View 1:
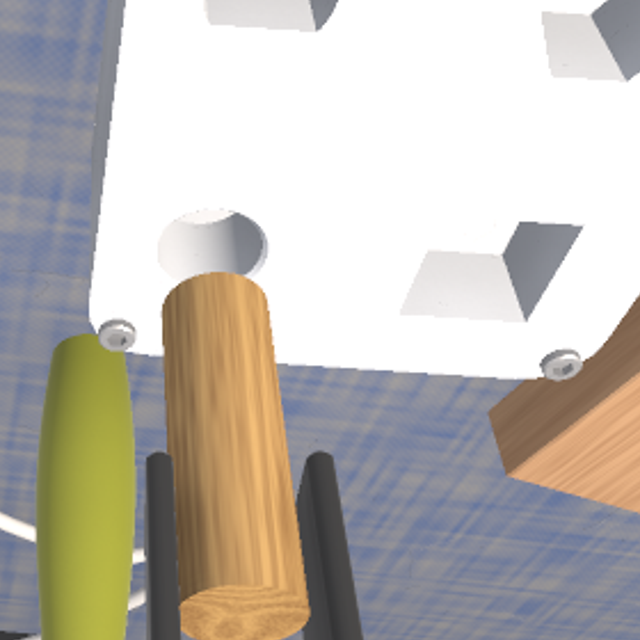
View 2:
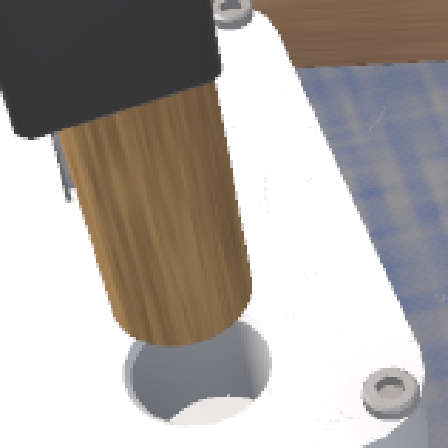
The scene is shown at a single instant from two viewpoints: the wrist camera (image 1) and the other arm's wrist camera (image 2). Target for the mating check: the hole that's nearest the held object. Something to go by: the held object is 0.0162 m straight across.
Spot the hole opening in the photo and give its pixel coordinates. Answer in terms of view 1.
[209, 253]

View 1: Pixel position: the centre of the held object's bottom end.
[214, 310]

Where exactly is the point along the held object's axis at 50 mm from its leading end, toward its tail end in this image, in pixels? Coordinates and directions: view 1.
[240, 605]

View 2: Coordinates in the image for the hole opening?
[200, 364]

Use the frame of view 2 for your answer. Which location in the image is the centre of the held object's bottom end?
[181, 291]

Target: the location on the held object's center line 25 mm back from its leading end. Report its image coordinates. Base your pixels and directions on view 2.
[140, 120]

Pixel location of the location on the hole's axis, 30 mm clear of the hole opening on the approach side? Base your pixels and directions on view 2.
[156, 178]

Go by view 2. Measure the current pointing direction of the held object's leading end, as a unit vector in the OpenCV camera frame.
[0.08, 0.66, 0.75]

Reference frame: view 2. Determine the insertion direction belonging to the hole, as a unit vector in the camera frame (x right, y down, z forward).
[0.08, 0.66, 0.75]

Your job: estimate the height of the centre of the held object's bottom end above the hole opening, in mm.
12.8 mm

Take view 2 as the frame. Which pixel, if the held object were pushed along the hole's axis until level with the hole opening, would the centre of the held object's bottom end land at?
[199, 364]

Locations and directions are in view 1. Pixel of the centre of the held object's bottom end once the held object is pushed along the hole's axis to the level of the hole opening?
[209, 252]
